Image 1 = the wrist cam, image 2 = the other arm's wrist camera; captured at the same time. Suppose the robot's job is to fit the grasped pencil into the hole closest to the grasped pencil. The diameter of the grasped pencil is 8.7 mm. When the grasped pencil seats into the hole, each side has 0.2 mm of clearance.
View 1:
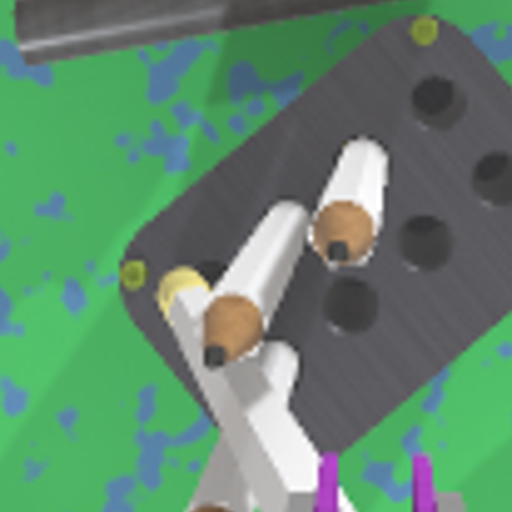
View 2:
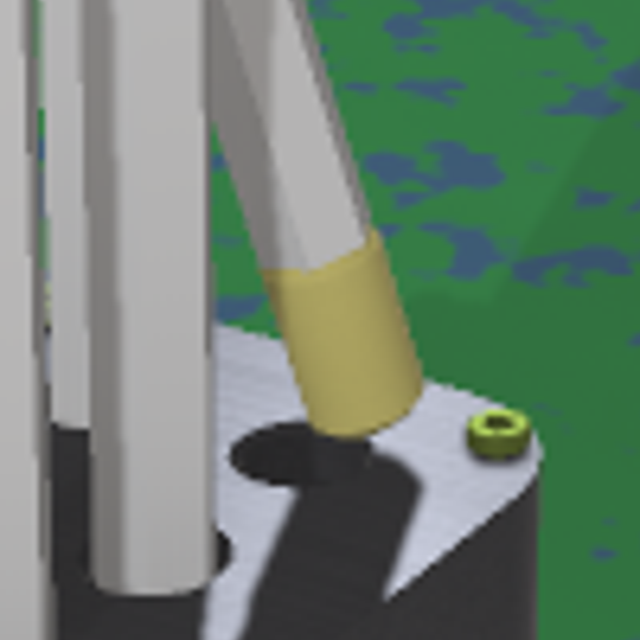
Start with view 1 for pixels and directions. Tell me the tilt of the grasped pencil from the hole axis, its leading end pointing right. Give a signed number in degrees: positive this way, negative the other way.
-16

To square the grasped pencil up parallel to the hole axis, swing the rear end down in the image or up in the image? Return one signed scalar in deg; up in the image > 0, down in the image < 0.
+1

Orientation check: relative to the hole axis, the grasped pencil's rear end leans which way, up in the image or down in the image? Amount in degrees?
1° down

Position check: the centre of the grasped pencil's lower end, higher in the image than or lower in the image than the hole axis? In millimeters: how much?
0 mm

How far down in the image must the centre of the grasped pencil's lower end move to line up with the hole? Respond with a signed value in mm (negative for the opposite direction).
0

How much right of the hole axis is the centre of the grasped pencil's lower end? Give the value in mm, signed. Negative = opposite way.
-5

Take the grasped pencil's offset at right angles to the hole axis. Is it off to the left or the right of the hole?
left
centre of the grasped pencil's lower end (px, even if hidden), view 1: (182, 292)
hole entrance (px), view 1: (212, 291)
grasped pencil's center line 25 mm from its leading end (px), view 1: (200, 325)
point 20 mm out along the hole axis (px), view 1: (196, 313)
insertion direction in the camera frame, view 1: [0.05, 0.06, 1.00]
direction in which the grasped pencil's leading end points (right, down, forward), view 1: [-0.22, 0.03, 0.97]
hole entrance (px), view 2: (302, 453)
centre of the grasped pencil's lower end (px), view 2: (370, 411)
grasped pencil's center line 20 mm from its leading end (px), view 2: (295, 174)
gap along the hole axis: 3 mm
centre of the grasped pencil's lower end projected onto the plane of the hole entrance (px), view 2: (369, 443)
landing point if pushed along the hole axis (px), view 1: (184, 290)
